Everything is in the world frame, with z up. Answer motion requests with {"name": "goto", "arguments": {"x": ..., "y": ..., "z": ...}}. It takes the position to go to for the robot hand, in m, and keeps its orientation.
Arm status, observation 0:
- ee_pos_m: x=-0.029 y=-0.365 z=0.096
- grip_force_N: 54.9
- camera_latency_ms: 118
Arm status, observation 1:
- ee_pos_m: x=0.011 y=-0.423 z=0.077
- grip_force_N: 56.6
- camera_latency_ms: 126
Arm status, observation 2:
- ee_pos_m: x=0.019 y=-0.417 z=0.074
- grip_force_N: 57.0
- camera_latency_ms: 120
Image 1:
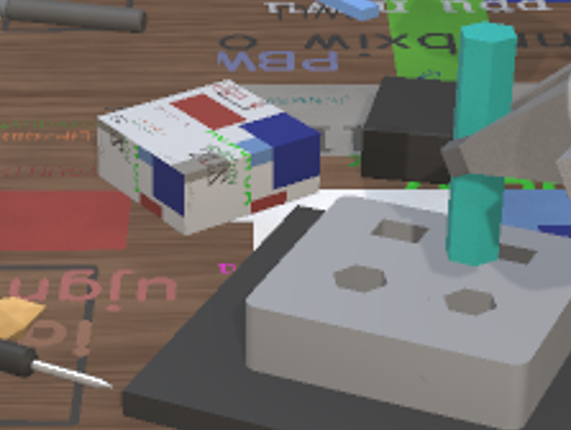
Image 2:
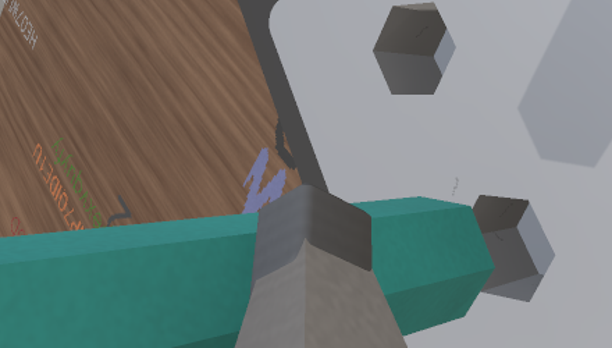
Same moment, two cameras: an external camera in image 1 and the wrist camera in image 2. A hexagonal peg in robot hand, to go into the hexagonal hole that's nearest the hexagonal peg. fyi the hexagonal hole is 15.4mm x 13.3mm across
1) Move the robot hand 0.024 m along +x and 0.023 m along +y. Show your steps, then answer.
Now at x=0.019 y=-0.417 z=0.074
Move by x=0.024 y=0.023 z=0.000
x: 0.019 + 0.024 = 0.043
y: -0.417 + 0.023 = -0.394
z: 0.074 + 0.000 = 0.074
Final answer: {"name": "goto", "arguments": {"x": 0.043, "y": -0.394, "z": 0.074}}
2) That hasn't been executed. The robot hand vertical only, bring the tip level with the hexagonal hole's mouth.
{"name": "goto", "arguments": {"x": 0.019, "y": -0.417, "z": 0.060}}
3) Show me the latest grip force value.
57.0 N
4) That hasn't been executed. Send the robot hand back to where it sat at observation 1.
{"name": "goto", "arguments": {"x": 0.011, "y": -0.423, "z": 0.077}}
